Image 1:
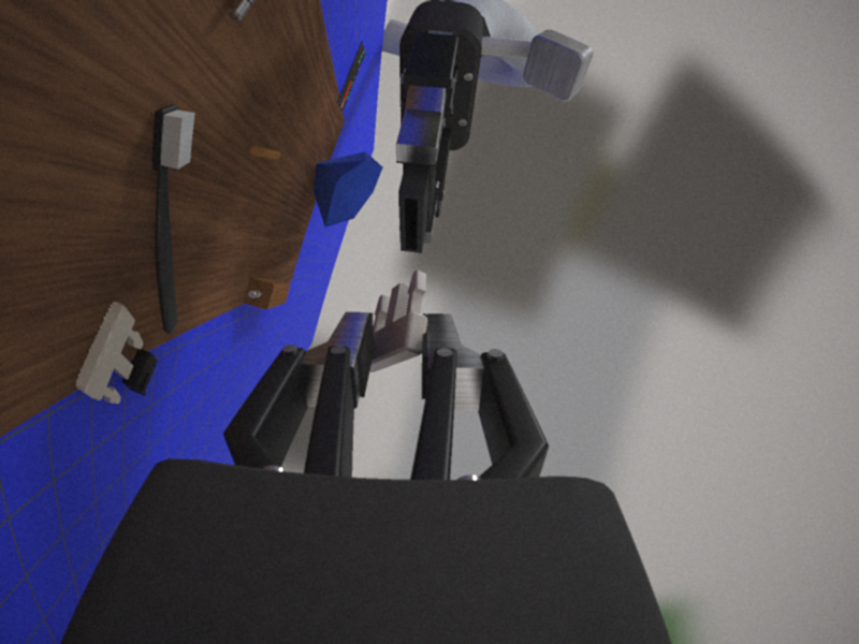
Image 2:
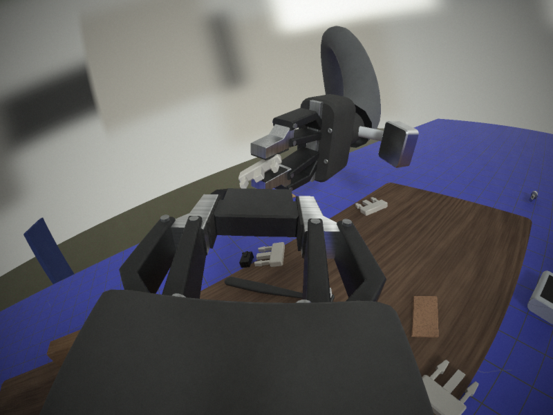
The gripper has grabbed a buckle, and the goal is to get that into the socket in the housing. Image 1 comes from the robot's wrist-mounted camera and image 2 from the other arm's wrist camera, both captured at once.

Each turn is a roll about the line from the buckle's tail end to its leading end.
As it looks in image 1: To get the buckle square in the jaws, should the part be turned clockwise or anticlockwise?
anticlockwise
